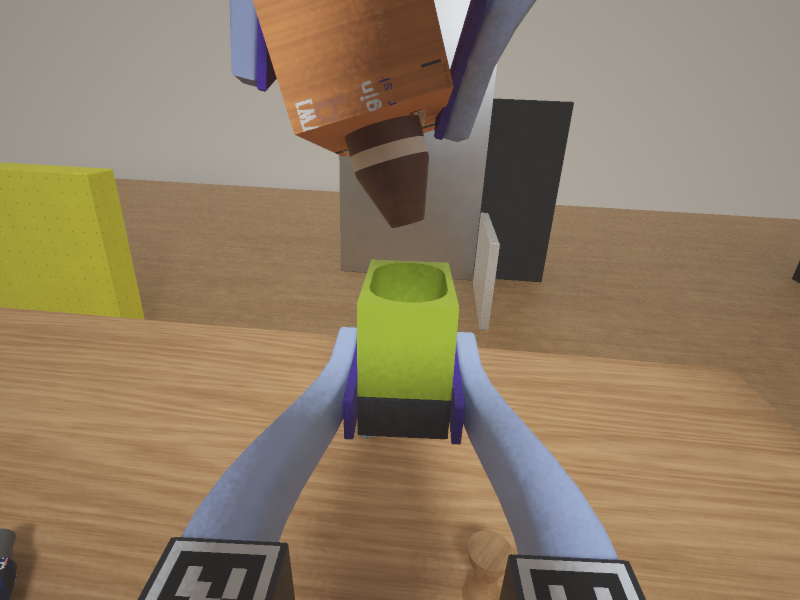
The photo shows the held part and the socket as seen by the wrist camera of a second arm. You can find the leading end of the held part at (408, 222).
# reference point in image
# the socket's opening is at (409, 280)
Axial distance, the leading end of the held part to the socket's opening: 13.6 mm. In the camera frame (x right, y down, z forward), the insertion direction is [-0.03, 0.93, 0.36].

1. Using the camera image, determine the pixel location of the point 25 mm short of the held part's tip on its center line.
(381, 124)
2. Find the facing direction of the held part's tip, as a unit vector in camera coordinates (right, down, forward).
[0.26, 0.94, 0.22]
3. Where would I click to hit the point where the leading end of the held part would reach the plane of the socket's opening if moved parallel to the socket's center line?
(406, 272)
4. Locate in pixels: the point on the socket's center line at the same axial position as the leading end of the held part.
(411, 227)
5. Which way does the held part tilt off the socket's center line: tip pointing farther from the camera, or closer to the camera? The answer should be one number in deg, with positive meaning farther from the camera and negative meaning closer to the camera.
-7.6
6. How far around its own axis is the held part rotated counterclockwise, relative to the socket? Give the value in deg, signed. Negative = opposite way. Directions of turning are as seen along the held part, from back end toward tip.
0.8
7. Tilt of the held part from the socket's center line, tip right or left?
Right
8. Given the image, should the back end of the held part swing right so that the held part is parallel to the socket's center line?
Yes
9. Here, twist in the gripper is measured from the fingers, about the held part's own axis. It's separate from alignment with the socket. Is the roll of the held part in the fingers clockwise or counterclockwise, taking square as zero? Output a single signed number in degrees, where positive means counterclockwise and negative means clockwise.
-5.0
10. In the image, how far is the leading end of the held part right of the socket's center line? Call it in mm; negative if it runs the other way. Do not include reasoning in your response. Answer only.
-1
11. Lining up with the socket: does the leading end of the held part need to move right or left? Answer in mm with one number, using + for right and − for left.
1
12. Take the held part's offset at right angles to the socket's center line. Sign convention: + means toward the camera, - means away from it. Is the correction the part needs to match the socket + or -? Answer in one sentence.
The correction is +.
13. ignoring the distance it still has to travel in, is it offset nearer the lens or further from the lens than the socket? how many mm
further from the lens, 6 mm
